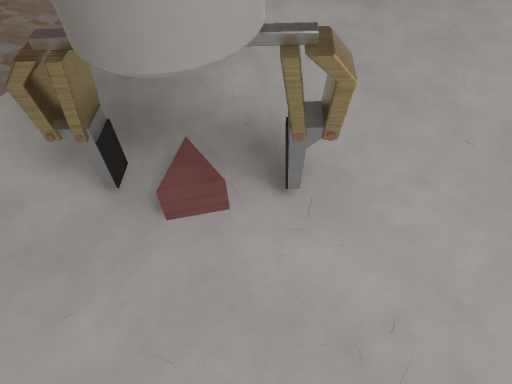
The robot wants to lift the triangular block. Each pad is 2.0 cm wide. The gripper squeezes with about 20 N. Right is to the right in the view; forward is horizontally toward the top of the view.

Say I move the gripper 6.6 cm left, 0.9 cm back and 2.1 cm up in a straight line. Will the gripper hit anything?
Yes.
